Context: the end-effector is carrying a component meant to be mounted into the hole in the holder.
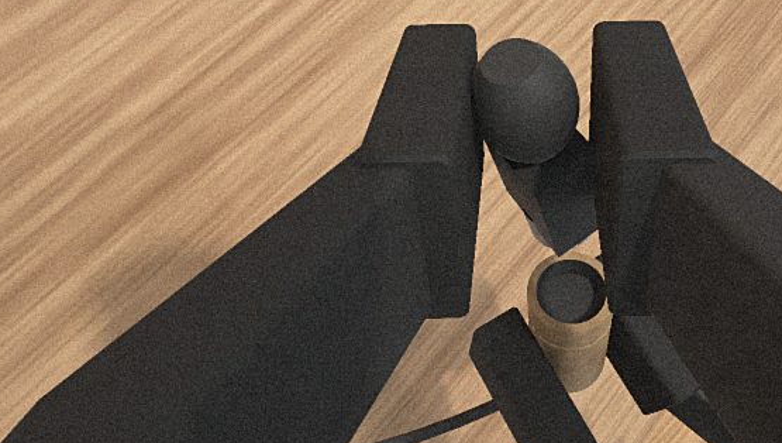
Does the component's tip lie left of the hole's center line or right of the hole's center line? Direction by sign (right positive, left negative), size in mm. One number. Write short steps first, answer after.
Tip at (563, 219), hole at (571, 290)
Gap along the axis ≈ 17.0 mm
Pushed straight in, it lands at (561, 271)
Its miss has a component of 10.7 px left
Scale that way ≈ 5.46 px/mm
Offset = 10.7 / 5.46 = 2.0 mm
So: -2.0
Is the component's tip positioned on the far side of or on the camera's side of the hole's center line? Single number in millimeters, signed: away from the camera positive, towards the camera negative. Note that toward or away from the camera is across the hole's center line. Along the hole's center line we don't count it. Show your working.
Tip at (563, 219), hole at (571, 290)
Gap along the axis ≈ 17.0 mm
Pushed straight in, it lands at (561, 271)
Its miss has a component of 18.5 px away from the camera
Scale that way ≈ 4.94 px/mm
Offset = 18.5 / 4.94 = 3.7 mm
So: +3.7
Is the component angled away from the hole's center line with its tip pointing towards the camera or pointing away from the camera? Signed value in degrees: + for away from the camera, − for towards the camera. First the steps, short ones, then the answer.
Tip at (563, 219)
30 mm back along its center line: (527, 112)
If it were straight, that would be at (568, 91)
The difference has a component of 19.4 px towards the camera
At about 5.52 px/mm, that's 19.4 / 5.52 = 3.5 mm
Its back end leans asin(3.5 / 30) = 7° that way, so its tip points away from the camera
So: +7
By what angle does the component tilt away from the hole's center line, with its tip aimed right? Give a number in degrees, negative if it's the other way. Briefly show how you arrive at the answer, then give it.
Tip at (563, 219)
30 mm back along its center line: (527, 112)
If it were straight, that would be at (568, 91)
The difference has a component of 38.5 px left
At about 7.66 px/mm, that's 38.5 / 7.66 = 5.0 mm
Its back end leans asin(5.0 / 30) = 10° that way, so its tip points right
So: +10
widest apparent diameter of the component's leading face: 64 px
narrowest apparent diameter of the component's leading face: 57 px
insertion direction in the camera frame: [0.02, 0.68, 0.74]
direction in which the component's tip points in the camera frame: [0.19, 0.58, 0.79]
